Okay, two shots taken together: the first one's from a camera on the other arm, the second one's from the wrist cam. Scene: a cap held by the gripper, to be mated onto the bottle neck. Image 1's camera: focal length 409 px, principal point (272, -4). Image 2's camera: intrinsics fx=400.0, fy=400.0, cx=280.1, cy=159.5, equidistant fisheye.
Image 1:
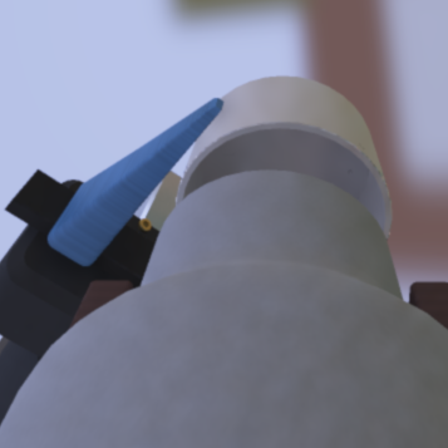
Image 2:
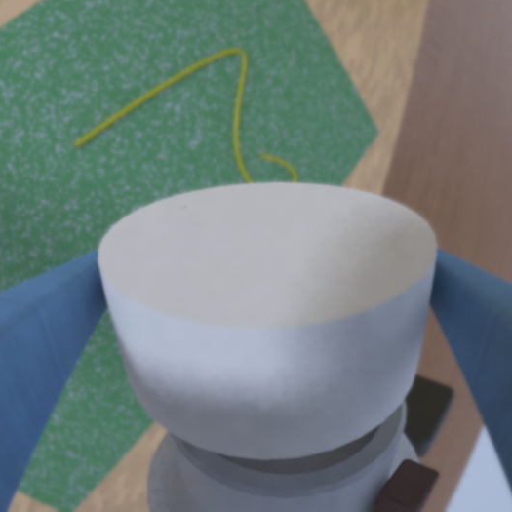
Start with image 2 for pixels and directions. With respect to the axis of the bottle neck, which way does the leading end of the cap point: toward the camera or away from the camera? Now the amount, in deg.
away, 1 deg

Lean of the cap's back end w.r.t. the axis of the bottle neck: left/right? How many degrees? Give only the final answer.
left, 1 deg

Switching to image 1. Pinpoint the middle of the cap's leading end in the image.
(282, 217)

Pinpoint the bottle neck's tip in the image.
(272, 264)

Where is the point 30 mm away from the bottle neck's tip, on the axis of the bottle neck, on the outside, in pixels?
(275, 174)

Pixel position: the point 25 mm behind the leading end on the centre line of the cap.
(284, 158)

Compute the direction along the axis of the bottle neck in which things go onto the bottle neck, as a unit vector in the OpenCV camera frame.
[-0.03, 0.28, -0.96]

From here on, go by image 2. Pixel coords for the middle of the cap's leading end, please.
(271, 343)

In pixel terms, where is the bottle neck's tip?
(286, 395)

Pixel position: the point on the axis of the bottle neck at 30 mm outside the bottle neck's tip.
(287, 284)

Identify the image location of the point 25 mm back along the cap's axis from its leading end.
(266, 234)

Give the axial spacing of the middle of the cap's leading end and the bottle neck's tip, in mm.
15.8 mm

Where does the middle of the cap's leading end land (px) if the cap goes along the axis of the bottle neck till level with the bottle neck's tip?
(272, 395)

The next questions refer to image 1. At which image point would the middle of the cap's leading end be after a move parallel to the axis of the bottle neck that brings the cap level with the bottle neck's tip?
(282, 271)
